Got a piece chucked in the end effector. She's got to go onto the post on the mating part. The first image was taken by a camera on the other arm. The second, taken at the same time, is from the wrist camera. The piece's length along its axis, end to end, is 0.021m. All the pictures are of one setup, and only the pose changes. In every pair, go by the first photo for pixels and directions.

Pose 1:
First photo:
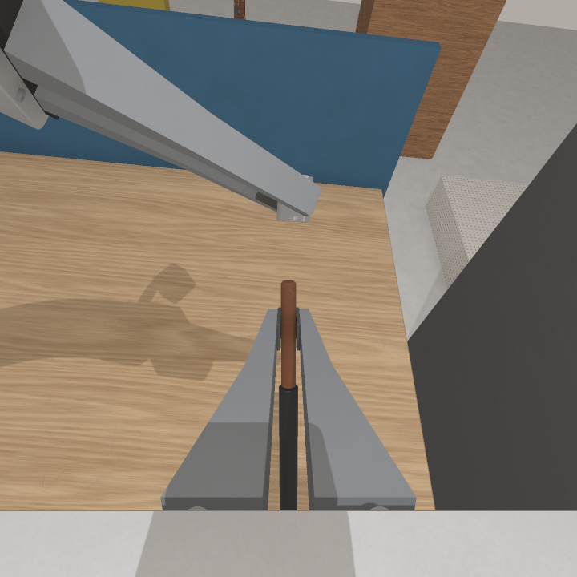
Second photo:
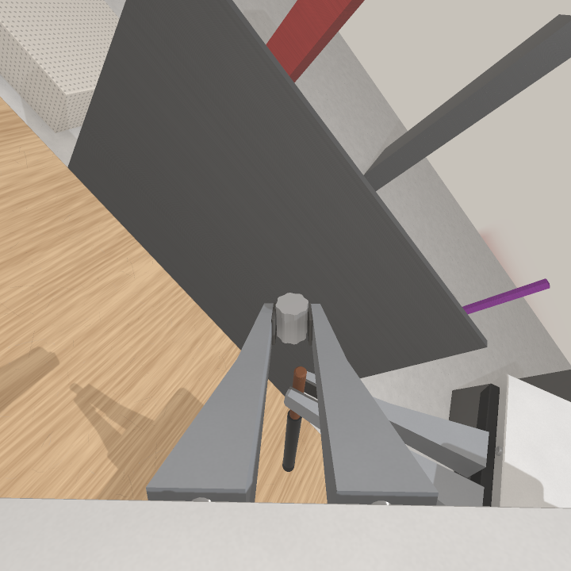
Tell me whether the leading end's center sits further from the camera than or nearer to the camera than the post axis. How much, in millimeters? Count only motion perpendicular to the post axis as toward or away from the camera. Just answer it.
Further, 8 mm
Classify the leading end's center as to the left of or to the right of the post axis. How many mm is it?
Right, 2 mm

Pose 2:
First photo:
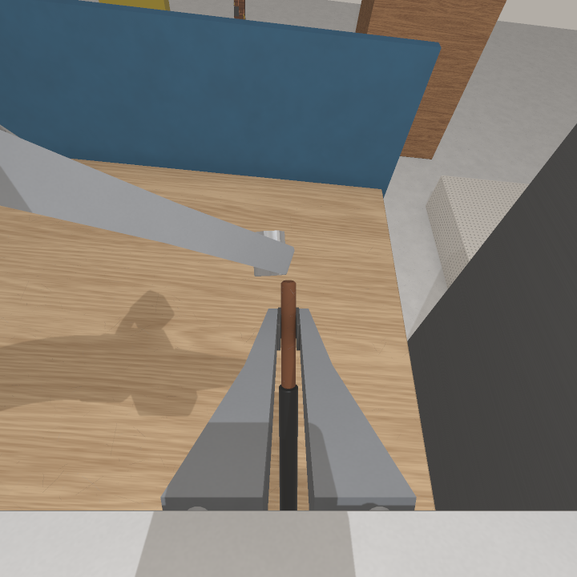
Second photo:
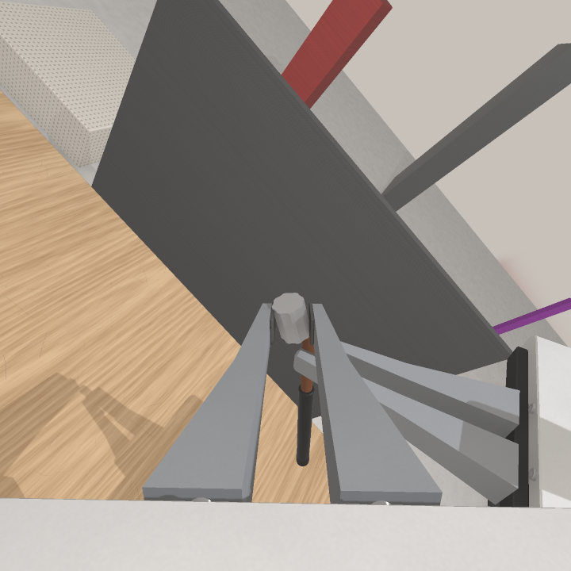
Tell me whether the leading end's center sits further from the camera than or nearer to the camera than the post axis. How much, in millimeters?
Further, 4 mm
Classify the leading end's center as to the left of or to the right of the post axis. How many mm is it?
Left, 9 mm
